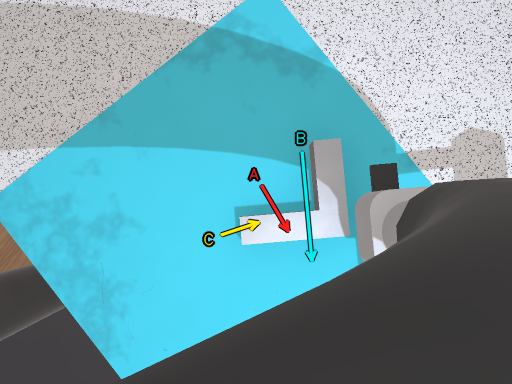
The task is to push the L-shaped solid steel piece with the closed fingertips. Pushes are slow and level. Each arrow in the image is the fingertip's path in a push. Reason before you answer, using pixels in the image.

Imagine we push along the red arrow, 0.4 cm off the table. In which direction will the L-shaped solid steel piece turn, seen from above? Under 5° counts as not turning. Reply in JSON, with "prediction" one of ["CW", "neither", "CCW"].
Center of mass: [306, 205]
Path: [261, 186] to [287, 230]
Looking along the push, its line passes 2.5 cm right of the center of mass.
Pushing on the right turns it counterclockwise.
Answer: {"prediction": "CCW"}
